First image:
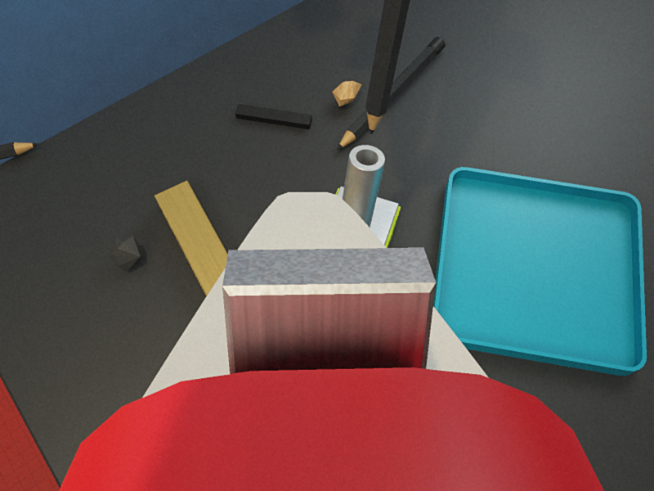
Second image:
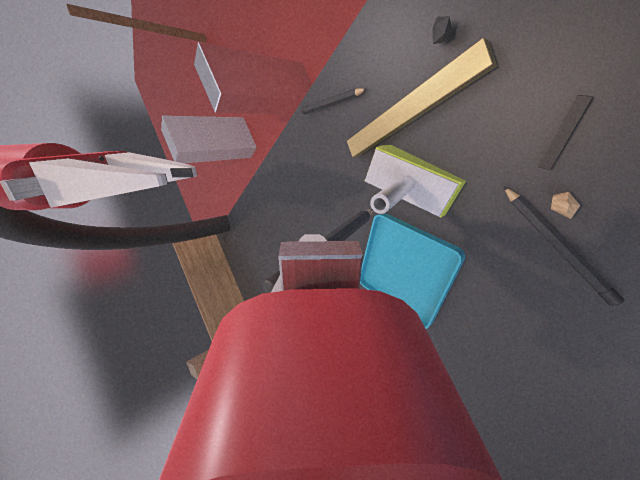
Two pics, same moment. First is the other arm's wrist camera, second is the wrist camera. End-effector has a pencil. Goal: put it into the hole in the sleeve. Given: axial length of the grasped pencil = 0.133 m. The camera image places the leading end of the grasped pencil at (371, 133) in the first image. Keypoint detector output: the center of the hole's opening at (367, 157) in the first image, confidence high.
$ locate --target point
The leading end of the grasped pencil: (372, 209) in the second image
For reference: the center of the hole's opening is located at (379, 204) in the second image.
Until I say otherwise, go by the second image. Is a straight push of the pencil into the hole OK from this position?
Yes. It's lined up and straight, so guide it straight in.

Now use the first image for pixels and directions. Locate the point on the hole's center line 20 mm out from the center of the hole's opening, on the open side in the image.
(372, 129)

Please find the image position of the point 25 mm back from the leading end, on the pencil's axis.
(378, 95)

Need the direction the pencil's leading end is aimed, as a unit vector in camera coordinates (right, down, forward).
[-0.09, 0.61, 0.79]

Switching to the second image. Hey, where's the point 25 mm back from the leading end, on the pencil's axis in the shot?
(360, 219)

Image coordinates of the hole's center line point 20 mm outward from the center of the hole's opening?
(370, 211)

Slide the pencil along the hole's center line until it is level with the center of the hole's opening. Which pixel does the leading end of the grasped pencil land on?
(379, 204)

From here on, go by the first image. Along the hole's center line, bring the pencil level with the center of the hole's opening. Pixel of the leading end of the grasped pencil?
(366, 157)
